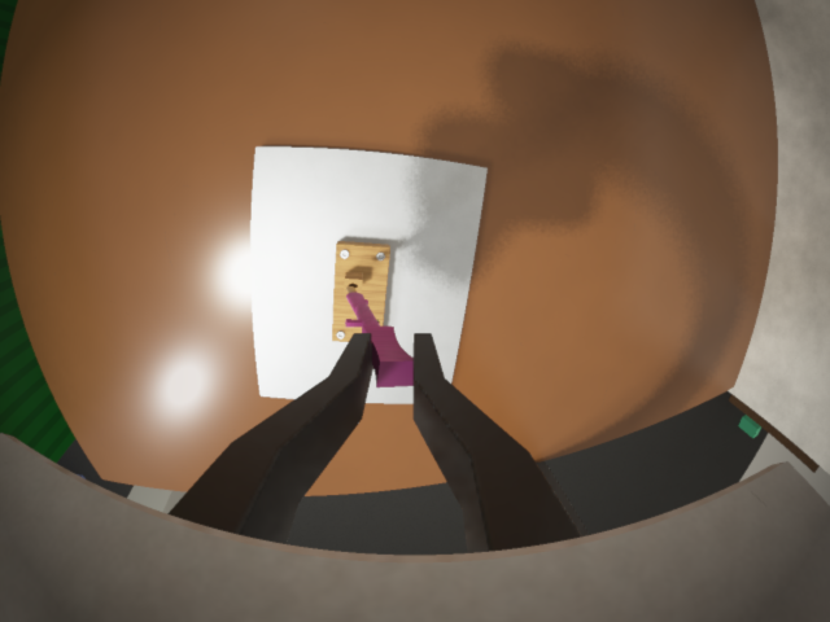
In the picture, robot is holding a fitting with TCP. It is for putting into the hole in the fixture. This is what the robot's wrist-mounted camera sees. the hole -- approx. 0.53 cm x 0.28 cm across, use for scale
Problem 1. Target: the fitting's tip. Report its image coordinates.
(350, 288)
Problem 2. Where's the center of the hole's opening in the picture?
(353, 285)
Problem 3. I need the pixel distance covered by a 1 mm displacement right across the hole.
1.8
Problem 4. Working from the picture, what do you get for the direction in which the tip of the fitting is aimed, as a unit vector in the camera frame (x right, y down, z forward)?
[-0.34, -0.38, 0.86]
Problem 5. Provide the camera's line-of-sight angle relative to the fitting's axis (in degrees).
21
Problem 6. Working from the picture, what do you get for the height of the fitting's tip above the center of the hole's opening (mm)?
16.0
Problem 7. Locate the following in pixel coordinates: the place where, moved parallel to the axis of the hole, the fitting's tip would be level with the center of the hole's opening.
(351, 279)
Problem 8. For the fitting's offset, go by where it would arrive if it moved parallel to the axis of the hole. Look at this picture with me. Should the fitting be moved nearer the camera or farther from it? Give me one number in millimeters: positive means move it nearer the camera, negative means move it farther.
-3.4 mm
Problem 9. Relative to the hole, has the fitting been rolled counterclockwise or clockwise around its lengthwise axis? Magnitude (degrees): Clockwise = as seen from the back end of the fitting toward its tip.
Can't tell exactly from this view: probably between 10 degrees clockwise and 28 degrees counterclockwise. I'd look again from closer, or from another side.
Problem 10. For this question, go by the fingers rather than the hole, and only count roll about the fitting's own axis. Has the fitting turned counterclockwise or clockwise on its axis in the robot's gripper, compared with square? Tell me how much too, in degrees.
Unclear from this view: somewhere between 39 degrees clockwise and 1 degree clockwise. I'd look again from closer, or from another side.
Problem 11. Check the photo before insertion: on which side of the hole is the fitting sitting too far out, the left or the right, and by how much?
The left, 1.3 mm
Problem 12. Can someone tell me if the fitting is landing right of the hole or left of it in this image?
It's landing left of it.
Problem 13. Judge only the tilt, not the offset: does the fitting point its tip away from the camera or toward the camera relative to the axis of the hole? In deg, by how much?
0 degrees
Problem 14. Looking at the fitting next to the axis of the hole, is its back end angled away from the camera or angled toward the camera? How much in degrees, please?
0 degrees
